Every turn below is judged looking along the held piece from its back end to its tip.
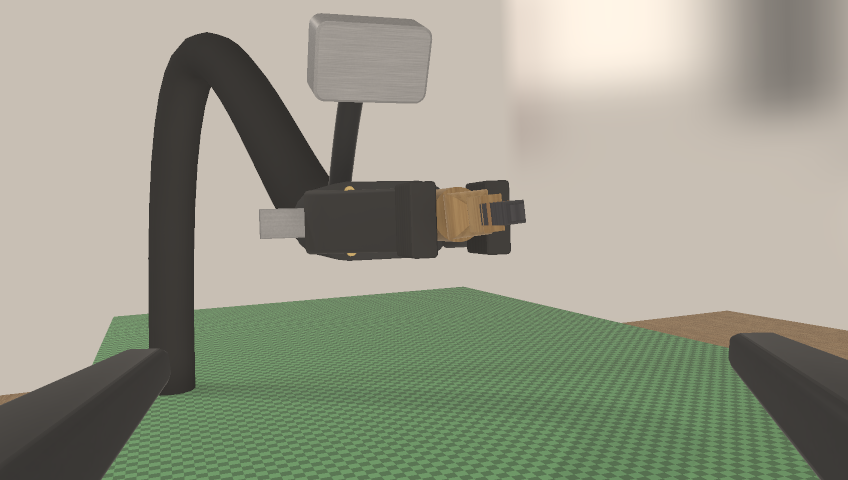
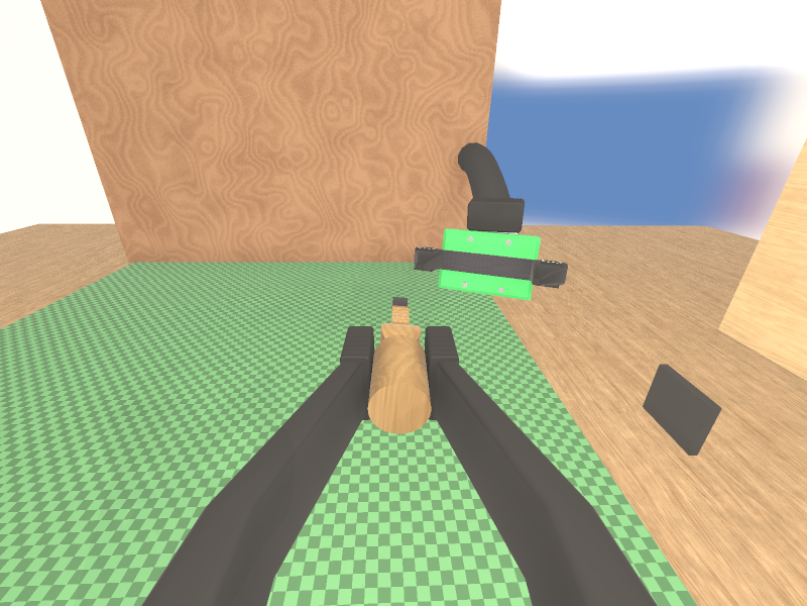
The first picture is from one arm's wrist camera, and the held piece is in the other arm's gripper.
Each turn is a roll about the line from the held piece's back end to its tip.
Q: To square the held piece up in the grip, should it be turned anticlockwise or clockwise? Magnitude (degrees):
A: Anticlockwise, 5°
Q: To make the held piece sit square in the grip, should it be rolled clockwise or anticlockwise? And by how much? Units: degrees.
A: Anticlockwise, 5°
